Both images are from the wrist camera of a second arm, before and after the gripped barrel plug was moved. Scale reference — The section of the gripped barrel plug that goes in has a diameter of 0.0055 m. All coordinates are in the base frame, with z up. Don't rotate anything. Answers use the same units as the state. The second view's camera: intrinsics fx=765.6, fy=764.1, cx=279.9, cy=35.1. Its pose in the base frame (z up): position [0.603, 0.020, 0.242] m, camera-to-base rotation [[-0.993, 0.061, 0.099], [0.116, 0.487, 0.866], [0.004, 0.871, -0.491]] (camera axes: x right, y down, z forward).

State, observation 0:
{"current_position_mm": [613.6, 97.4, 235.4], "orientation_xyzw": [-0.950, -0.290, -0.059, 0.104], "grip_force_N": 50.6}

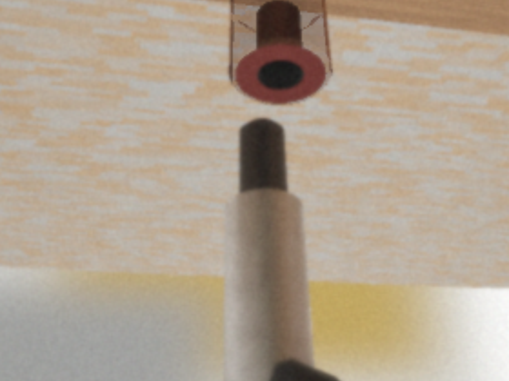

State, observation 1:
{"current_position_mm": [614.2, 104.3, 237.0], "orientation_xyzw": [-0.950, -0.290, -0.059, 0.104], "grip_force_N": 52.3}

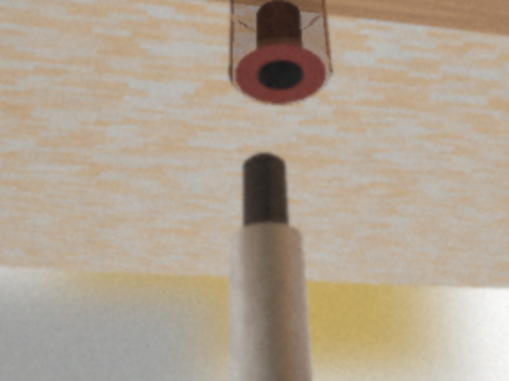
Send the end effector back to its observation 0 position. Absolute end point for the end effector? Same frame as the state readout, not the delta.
[613.6, 97.4, 235.4]
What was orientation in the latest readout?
[-0.950, -0.290, -0.059, 0.104]
